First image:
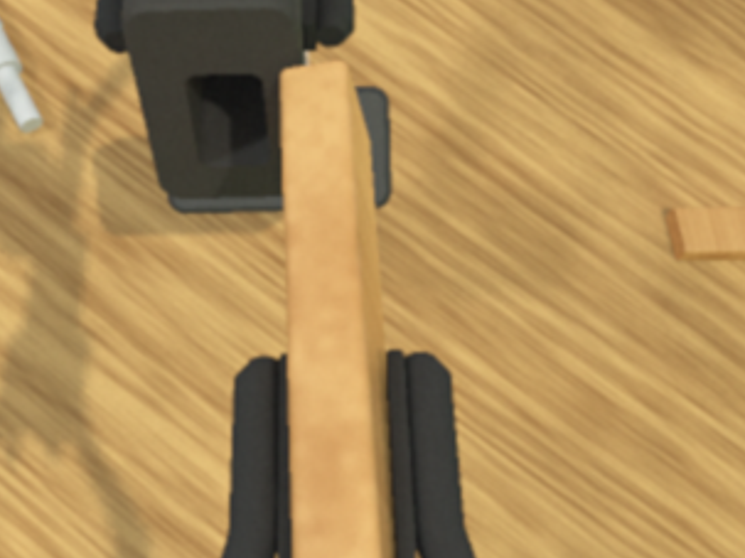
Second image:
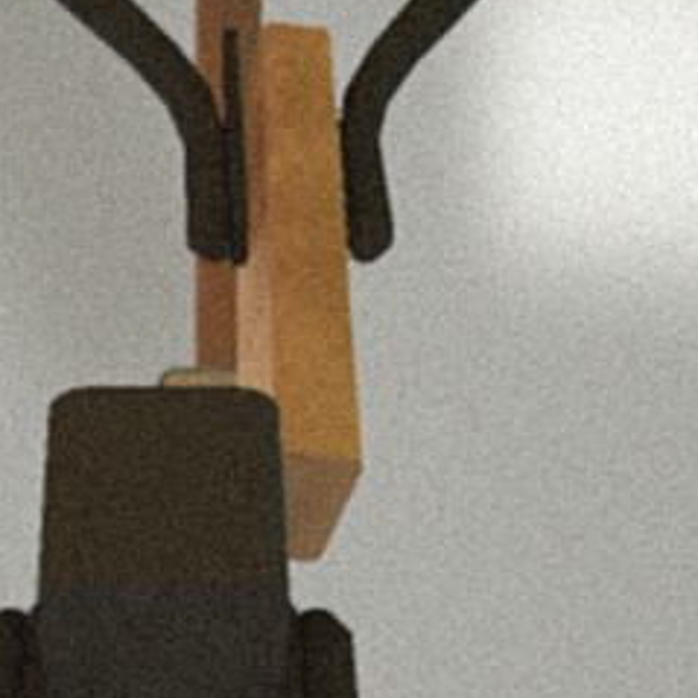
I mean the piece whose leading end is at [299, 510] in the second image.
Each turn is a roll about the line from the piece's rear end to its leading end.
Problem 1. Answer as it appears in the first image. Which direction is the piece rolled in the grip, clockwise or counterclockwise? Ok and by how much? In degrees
Counterclockwise, 9.8°
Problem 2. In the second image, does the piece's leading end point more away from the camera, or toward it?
Toward
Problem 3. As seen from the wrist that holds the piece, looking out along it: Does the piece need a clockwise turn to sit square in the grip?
Yes
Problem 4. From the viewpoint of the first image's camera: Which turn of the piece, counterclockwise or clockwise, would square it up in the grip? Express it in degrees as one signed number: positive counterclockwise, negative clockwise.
-9.8
